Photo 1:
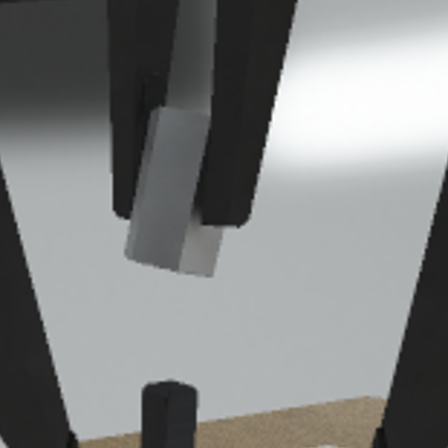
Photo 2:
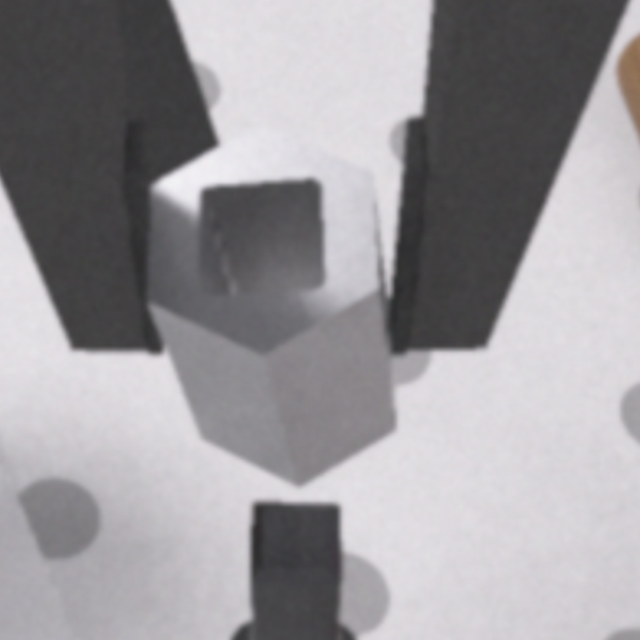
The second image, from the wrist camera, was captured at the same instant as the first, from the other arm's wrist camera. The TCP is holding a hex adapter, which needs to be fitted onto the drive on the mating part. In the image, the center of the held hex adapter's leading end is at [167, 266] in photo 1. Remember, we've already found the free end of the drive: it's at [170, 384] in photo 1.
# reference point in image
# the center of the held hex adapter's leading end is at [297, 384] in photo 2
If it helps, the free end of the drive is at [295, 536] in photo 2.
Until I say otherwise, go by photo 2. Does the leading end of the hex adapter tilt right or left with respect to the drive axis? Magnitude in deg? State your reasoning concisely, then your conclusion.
Leading end at [297, 384]
20 mm back along its center line: [273, 288]
If it were straight, that would be at [298, 259]
The difference has a component of 24.5 px left
At about 12.14 px/mm, that's 24.5 / 12.14 = 2.0 mm
Its tail end leans asin(2.0 / 20) = 6° that way, so its leading end points right
Answer: 6° right

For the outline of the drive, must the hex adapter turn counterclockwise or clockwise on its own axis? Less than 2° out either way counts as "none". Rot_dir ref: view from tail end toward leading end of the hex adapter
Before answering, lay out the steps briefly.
Across its leading end, its midline runs from [201, 389] to [394, 379]
Matched to the drive, that would run from [201, 387] to [394, 381]
So it's rolled about 1° counterclockwise
Answer: none

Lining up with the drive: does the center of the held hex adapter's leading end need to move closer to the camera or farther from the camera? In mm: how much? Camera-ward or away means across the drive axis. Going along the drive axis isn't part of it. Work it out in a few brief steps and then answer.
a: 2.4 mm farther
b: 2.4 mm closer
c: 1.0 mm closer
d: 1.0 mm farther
Photo 2: leading end at [297, 384], drive at [295, 536]
Photo 1: leading end at [167, 266], drive at [170, 384]
Let g be the gap along the axis, d the offset away from photo 2's camera, and s the offset to the right in photo 2
s ≈ 0.0 mm
In photo 2 it looks 13.9 mm out along the axis: 0.45 g + 0.89 d = 13.9
In photo 1 it looks 24.9 mm out along the axis: 0.97 g - 0.15 d + 0.18 s = 24.9
Solving: g = 26.0 mm, d = 2.4 mm
Answer: b

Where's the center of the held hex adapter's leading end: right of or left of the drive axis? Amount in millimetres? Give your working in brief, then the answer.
Leading end at [297, 384], drive at [295, 536]
Gap along the axis ≈ 26.0 mm
Pushed straight on, it lands at [295, 515]
Its miss has a component of 0.4 px left
Scale that way ≈ 9.74 px/mm
Offset = 0.4 / 9.74 = 0.0 mm
Answer: 0.0 mm

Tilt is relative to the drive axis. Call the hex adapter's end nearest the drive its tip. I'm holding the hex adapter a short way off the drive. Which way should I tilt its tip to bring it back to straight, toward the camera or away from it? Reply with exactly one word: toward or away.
toward

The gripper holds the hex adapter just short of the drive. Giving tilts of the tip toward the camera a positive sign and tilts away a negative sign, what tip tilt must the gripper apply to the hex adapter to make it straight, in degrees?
+8°
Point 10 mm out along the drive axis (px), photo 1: [172, 340]
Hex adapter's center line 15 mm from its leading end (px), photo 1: [183, 193]
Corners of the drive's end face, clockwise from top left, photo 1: [146, 383], [172, 379], [194, 386], [168, 390]
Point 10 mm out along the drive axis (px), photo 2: [296, 490]
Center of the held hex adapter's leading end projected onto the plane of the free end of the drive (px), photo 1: [162, 386]

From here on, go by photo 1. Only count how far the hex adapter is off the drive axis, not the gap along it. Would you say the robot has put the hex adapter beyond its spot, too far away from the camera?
No

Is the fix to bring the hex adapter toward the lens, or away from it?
Away from the lens, 1.7 mm.
